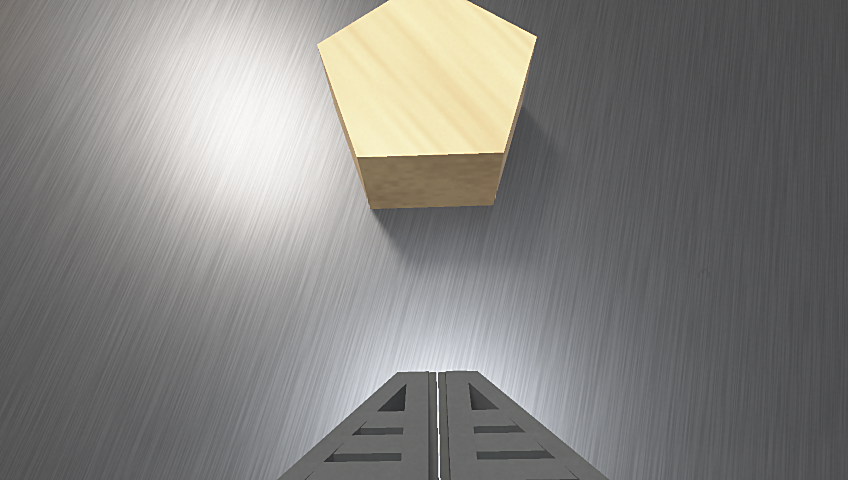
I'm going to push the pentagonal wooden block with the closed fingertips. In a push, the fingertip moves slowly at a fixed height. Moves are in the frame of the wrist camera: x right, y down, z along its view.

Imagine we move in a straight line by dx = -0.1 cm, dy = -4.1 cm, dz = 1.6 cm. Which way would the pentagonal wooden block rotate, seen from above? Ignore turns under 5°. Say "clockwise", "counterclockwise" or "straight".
straight

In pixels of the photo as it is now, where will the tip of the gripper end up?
[430, 140]

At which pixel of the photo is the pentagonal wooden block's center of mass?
[428, 104]

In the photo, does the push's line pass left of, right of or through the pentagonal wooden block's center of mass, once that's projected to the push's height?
Through it
